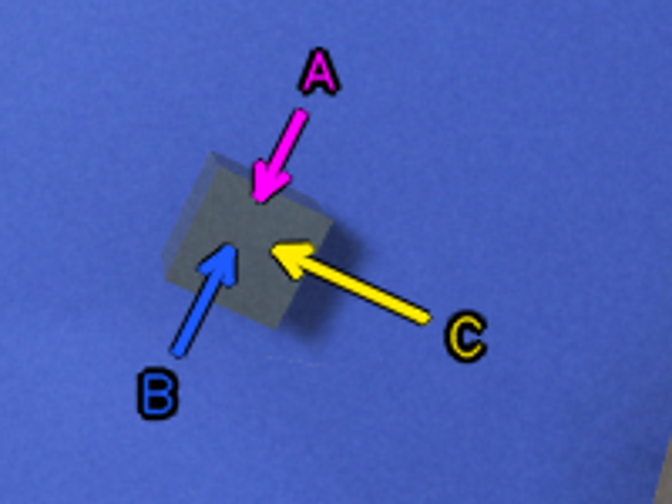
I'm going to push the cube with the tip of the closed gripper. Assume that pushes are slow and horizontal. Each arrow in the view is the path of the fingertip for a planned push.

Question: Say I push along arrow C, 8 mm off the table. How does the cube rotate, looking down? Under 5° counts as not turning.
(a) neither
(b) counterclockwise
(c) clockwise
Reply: a
